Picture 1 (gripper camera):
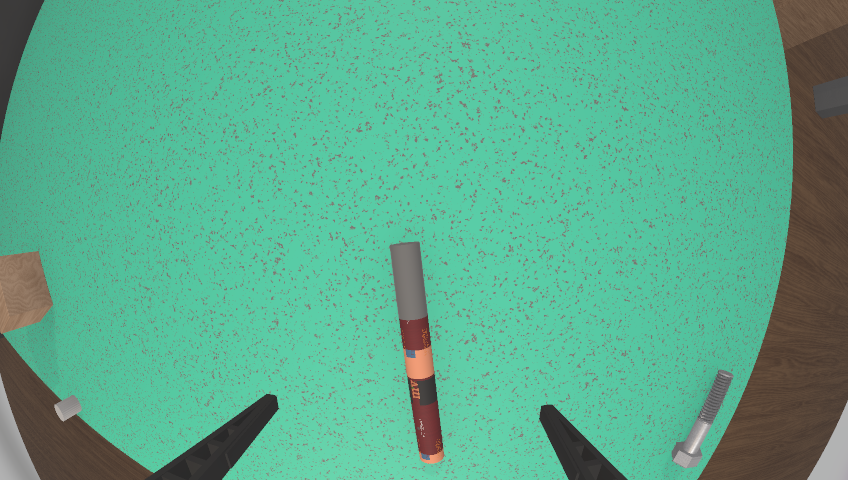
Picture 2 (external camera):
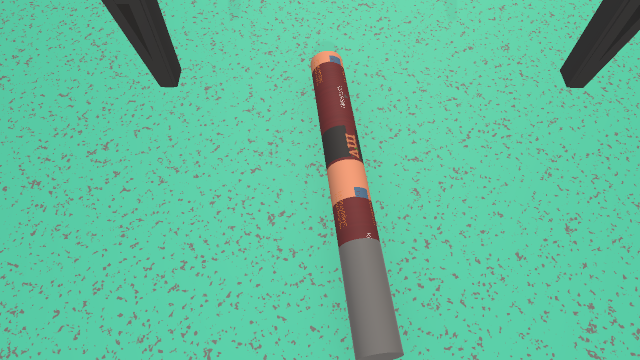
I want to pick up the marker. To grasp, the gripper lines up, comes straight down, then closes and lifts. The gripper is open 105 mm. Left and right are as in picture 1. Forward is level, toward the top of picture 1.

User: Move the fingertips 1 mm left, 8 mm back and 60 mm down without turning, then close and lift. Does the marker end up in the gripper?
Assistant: No

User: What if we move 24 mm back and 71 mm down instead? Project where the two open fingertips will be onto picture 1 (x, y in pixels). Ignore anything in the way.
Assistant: [330, 377] and [503, 382]

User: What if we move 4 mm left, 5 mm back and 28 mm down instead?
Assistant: [295, 381] and [514, 390]
